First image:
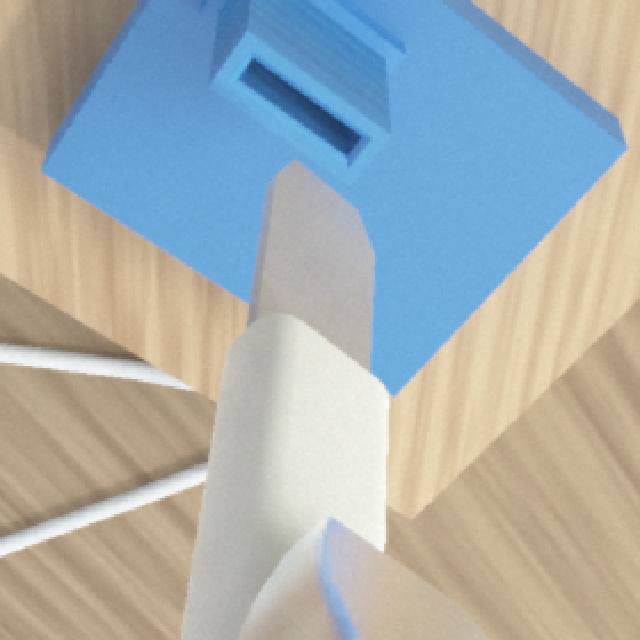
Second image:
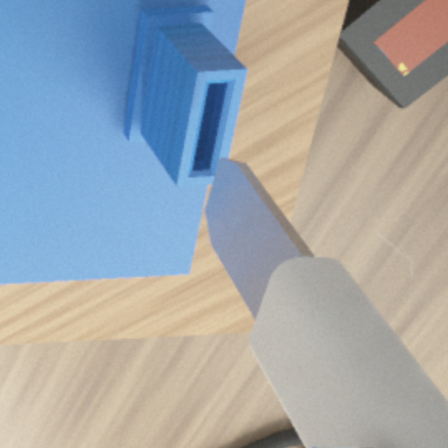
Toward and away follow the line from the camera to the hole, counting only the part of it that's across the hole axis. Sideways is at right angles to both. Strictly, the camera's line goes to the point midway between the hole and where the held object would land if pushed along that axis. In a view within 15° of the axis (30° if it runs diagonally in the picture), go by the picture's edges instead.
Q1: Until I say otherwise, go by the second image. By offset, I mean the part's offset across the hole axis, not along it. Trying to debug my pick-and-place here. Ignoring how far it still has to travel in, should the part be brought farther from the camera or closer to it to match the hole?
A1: Closer
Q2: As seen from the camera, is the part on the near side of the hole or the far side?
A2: far
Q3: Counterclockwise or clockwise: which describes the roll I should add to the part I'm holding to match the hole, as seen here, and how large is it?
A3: Counterclockwise, 5°.
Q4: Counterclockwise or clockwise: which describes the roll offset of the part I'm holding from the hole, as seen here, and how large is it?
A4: Clockwise, 5°.
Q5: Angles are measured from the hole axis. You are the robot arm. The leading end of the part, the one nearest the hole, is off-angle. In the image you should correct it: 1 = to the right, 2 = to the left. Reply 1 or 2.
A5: 2
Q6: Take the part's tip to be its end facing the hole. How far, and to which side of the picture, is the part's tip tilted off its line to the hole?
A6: 2° to the right
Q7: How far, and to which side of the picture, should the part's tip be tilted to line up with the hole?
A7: 2° to the left
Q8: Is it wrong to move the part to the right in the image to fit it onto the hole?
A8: No
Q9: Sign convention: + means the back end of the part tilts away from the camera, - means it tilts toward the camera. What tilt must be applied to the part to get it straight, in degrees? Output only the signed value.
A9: +3
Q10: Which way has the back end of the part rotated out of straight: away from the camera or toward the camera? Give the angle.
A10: Toward the camera, 3°
